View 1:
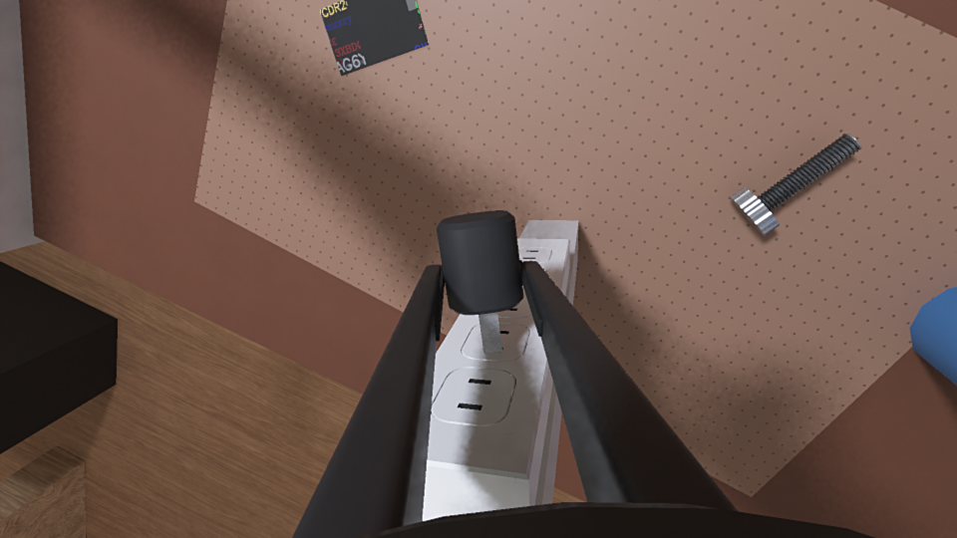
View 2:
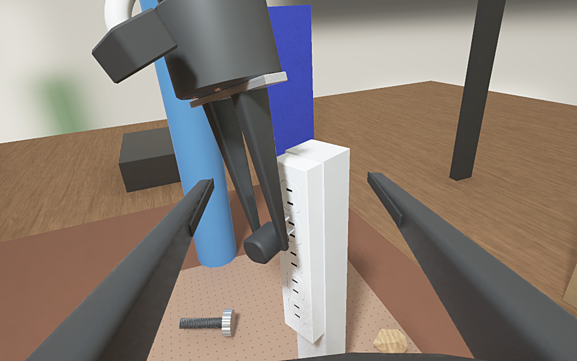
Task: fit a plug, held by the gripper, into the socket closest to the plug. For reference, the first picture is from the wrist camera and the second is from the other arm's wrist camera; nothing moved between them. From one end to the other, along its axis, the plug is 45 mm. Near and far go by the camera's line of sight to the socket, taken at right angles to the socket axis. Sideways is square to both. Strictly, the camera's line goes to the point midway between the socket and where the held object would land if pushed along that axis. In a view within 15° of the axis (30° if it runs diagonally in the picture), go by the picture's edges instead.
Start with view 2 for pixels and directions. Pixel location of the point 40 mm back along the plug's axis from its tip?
(258, 248)
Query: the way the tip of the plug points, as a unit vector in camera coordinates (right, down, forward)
[0.61, -0.44, 0.66]
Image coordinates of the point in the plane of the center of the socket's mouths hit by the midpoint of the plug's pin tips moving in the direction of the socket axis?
(291, 221)
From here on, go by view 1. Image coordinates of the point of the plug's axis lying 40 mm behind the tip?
(476, 233)
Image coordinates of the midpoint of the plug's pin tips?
(492, 344)
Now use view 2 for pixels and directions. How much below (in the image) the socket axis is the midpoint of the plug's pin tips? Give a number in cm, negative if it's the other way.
-0.63
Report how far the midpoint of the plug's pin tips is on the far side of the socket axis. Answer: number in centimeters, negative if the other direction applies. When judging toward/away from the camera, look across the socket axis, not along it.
-0.54
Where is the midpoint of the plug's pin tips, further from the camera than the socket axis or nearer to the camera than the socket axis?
Nearer
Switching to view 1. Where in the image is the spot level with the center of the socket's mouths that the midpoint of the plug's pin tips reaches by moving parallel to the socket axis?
(492, 351)
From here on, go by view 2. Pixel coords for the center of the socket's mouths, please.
(291, 229)
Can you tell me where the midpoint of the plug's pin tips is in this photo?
(289, 222)
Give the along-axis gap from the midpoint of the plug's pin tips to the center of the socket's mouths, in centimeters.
0.27 cm
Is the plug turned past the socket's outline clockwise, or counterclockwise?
counterclockwise
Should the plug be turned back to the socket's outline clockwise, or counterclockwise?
clockwise
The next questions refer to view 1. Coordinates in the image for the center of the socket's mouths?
(496, 340)
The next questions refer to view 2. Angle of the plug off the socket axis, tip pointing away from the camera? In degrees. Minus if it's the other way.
1
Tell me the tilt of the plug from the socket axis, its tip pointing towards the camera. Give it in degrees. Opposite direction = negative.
-1
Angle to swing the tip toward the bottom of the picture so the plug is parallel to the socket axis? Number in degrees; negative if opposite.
7
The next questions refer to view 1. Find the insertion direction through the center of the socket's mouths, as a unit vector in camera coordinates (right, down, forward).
[0.05, 0.94, 0.34]
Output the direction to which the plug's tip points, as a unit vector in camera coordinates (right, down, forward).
[0.13, 0.96, 0.25]
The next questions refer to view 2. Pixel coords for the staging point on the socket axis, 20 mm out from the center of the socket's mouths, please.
(275, 239)
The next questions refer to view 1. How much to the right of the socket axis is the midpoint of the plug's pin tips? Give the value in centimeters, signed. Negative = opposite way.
-0.16
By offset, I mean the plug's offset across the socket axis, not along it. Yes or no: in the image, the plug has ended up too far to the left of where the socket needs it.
Yes
